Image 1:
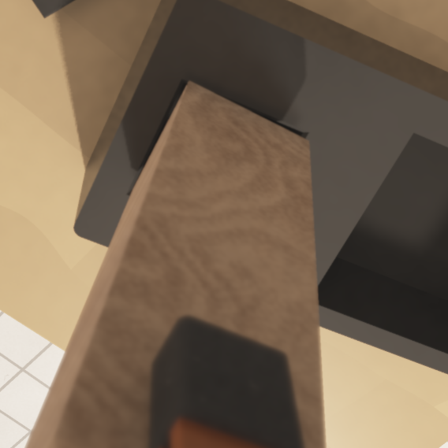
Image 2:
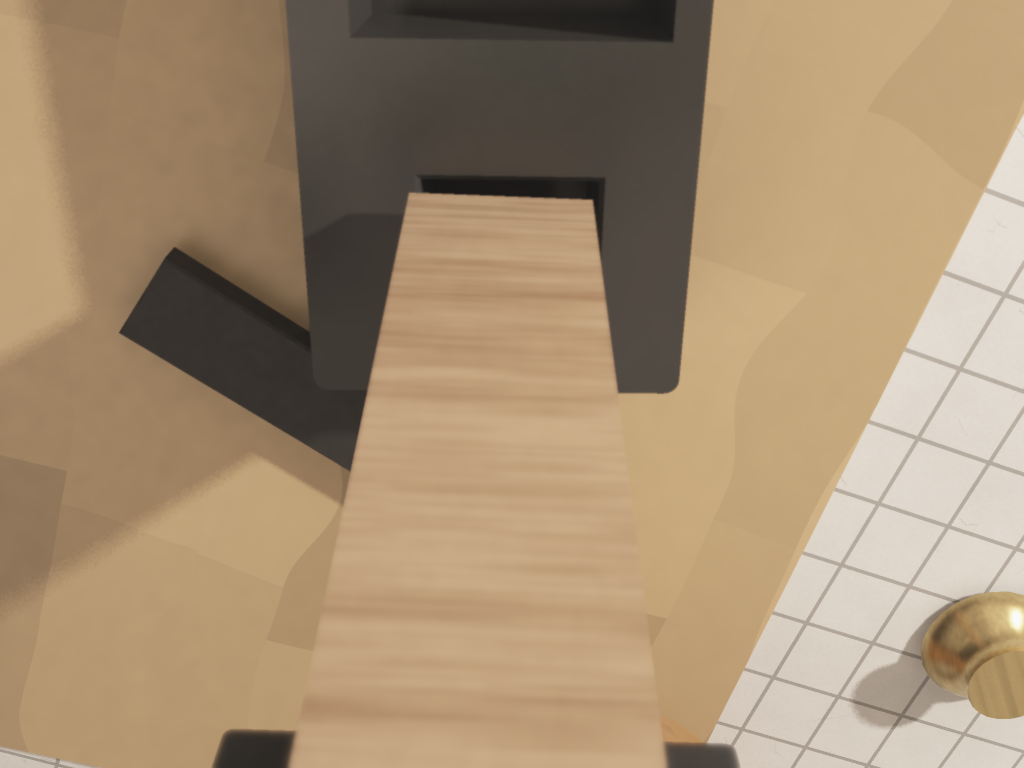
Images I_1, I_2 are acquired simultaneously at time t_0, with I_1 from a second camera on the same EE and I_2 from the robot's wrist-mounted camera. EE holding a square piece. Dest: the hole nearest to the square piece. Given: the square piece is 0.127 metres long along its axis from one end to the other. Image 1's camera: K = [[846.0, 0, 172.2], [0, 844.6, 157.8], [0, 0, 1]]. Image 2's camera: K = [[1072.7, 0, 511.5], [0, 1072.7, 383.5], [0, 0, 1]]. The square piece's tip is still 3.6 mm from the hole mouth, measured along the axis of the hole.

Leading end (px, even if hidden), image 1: (219, 163)
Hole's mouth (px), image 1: (216, 163)
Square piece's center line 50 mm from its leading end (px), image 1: (199, 262)
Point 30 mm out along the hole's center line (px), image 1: (222, 224)
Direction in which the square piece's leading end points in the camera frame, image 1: [0.13, -0.38, 0.92]
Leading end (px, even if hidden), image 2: (498, 274)
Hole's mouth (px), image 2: (508, 266)
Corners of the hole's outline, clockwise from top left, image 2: (420, 180), (599, 182), (591, 346), (424, 344)
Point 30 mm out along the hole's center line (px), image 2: (508, 329)
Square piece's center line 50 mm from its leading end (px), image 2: (492, 437)
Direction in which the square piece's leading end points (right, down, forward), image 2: [0.01, -0.56, 0.83]
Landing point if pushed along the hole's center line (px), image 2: (498, 267)
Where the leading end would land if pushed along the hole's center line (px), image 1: (218, 157)
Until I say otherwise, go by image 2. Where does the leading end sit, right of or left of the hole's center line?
Left
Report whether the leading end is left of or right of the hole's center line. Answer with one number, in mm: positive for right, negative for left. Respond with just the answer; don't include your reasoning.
-2.0
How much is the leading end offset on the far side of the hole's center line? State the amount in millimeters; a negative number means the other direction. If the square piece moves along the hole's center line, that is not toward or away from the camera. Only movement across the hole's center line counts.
0.2
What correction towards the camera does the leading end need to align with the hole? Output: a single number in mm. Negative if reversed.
0.2
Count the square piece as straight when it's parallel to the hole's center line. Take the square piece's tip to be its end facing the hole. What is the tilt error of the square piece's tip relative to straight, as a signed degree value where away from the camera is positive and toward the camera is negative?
-8°
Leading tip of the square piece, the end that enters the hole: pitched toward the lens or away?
Toward the lens
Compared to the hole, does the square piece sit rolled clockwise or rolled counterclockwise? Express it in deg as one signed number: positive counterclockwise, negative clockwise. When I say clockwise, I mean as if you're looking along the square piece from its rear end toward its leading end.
-1
